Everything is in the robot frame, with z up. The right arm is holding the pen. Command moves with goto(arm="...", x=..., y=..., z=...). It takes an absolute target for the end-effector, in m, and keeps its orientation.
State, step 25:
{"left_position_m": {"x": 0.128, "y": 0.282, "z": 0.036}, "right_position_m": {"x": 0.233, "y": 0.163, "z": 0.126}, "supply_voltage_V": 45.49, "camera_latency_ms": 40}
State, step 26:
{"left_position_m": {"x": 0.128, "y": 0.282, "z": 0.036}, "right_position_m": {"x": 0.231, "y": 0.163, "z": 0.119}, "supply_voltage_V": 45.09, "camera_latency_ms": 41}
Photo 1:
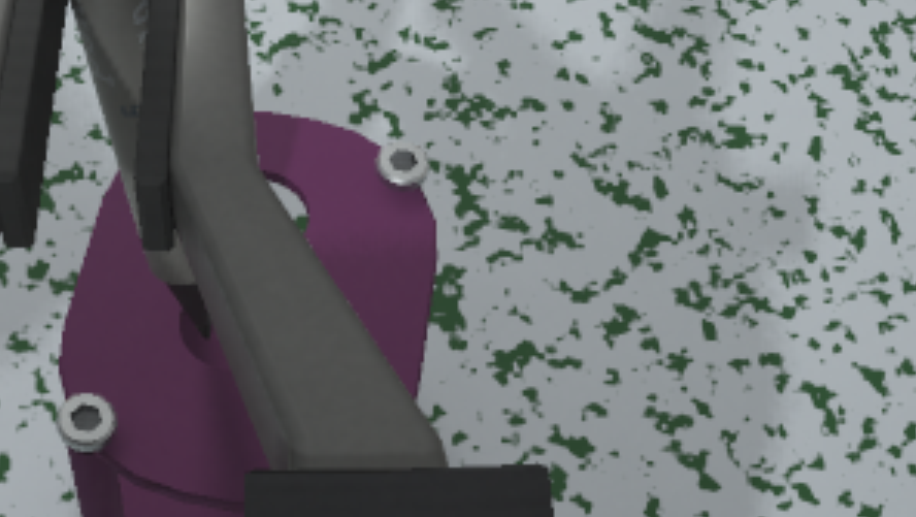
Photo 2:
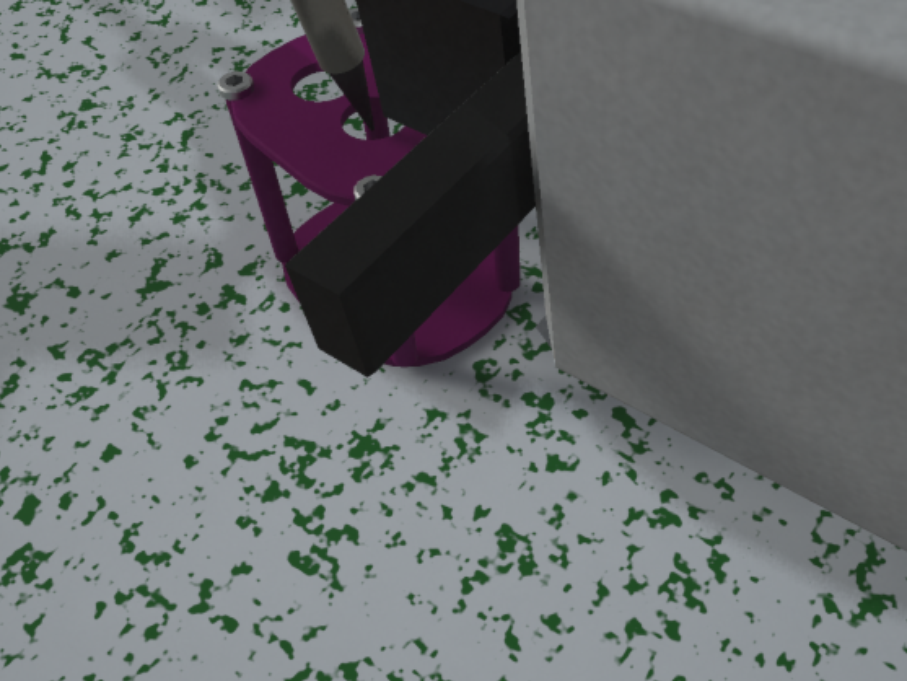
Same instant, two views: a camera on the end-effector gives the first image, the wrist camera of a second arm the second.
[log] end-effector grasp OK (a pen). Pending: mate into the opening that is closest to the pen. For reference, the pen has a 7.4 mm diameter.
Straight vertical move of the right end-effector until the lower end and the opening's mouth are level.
goto(arm="right", x=0.231, y=0.163, z=0.119)
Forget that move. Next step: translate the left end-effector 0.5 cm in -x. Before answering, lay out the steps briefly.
Now at {"x": 0.128, "y": 0.282, "z": 0.036}
Move by {"x": -0.005, "y": 0.000, "z": 0.000}
x: 0.128 - 0.005 = 0.123
y: 0.282 + 0.000 = 0.282
z: 0.036 + 0.000 = 0.036
Final answer: goto(arm="left", x=0.123, y=0.282, z=0.036)
